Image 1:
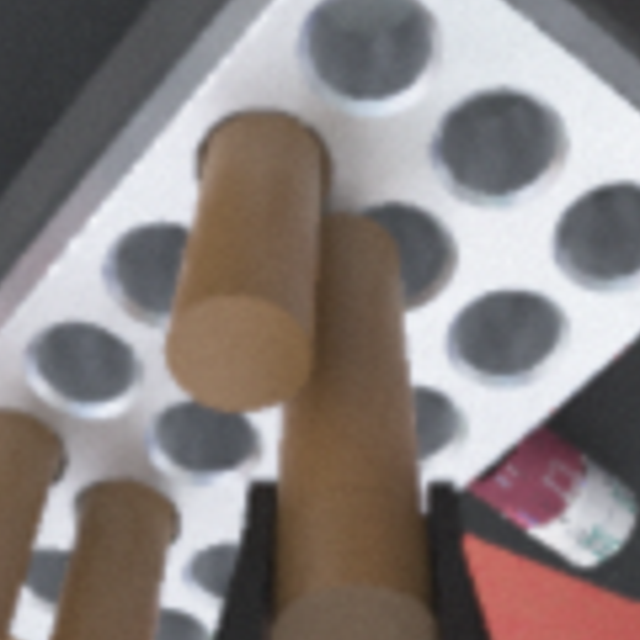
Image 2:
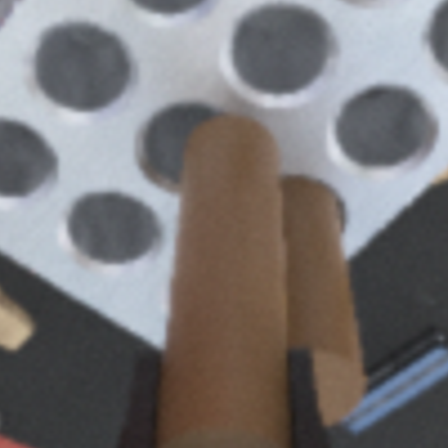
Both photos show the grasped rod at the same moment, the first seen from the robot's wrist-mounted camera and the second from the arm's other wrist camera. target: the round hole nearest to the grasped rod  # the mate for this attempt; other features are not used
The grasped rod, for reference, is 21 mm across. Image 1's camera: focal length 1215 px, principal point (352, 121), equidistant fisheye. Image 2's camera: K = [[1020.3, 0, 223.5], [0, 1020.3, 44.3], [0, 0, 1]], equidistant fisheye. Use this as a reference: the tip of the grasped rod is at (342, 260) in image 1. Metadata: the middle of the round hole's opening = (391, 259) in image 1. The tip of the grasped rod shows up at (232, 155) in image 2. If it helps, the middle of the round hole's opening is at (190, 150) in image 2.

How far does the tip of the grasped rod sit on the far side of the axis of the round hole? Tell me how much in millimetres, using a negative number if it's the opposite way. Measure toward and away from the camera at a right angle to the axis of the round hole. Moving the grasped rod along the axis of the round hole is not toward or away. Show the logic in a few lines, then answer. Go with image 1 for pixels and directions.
Image 1: tip at (342, 260), round hole at (391, 259)
Image 2: tip at (232, 155), round hole at (190, 150)
Let g be the gap along the axis, d the offset away from image 1's camera, and s the offset to the right in image 1
s ≈ -9.1 mm
In image 1 it looks -0.2 mm out along the axis: 0.54 g + 0.84 d + 0.03 s = -0.2
In image 2 it looks 0.8 mm out along the axis: 0.53 g - 0.85 d + 0.07 s = 0.8
Solving: g = 1.4 mm, d = -0.8 mm
Answer: -0.8
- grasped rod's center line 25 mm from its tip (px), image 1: (344, 339)
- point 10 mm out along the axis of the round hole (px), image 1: (392, 289)
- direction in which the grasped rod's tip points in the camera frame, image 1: [-0.02, -0.44, 0.90]
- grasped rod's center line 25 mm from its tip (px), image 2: (229, 221)
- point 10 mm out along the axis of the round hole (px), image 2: (189, 174)
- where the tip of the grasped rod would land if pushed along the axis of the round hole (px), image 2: (231, 152)
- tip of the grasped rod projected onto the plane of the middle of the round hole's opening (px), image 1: (342, 256)
